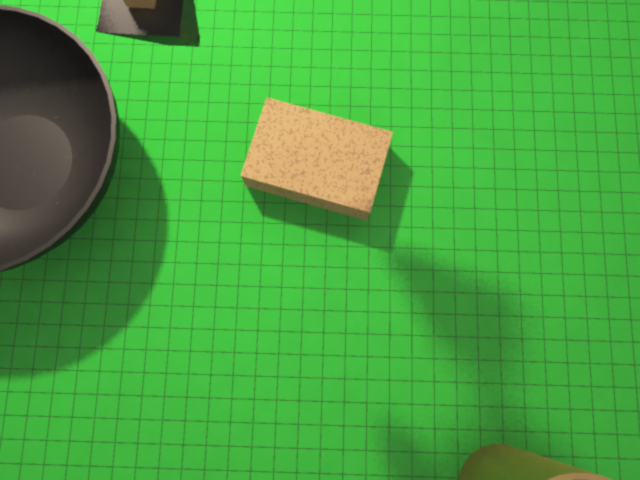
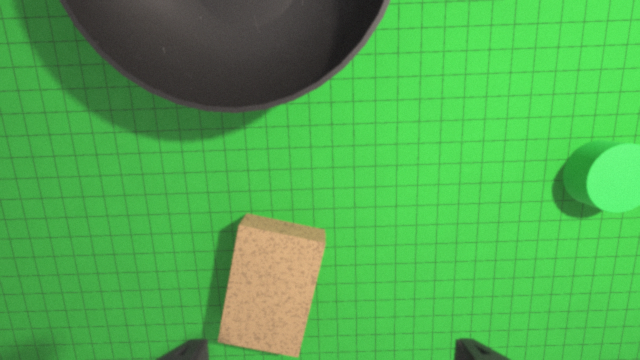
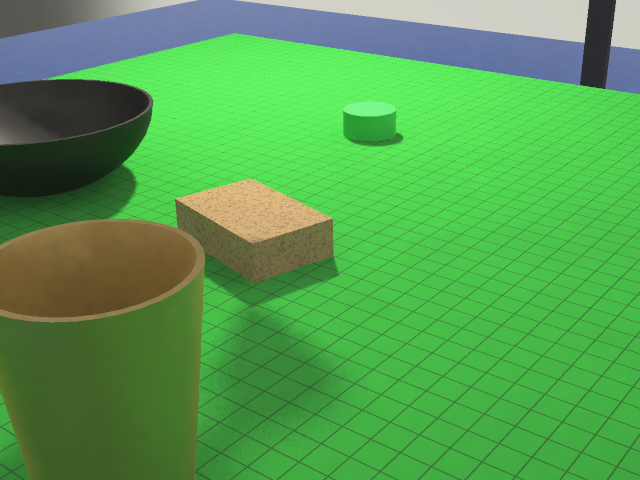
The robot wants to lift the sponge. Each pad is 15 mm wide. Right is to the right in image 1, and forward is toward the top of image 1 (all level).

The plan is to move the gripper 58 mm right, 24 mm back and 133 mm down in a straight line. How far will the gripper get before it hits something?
All the way
